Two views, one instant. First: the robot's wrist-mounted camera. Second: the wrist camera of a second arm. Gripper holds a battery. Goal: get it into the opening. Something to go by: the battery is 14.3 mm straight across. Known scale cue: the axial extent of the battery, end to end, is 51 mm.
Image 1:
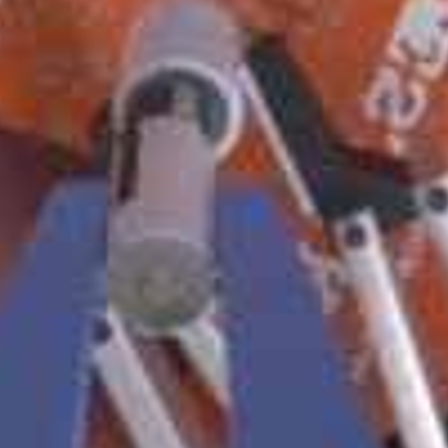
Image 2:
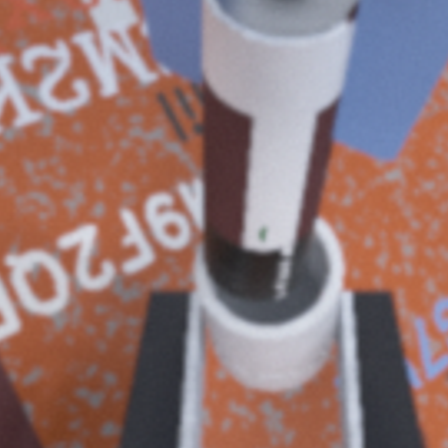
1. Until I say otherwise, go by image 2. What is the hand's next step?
Swing the battery's tail end 6 degrees left and 5 degrees to the near side, pivoting on its leading end. Move the battery 1.6 mm right and 0.8 mm to the near side. Then slide it straight in.

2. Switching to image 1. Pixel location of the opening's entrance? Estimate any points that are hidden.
(177, 116)

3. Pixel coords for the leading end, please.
(164, 125)

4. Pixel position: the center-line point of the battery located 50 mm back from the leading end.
(160, 285)

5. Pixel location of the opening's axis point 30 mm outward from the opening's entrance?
(167, 221)

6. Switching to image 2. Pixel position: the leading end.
(255, 252)

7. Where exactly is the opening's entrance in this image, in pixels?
(268, 265)

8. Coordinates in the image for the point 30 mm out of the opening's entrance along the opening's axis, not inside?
(260, 157)

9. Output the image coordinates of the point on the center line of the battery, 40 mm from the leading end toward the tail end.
(276, 56)

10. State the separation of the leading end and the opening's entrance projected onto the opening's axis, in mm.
2.8 mm

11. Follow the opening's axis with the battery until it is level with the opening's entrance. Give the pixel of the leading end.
(256, 261)

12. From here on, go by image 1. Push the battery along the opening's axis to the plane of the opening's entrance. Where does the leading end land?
(165, 116)
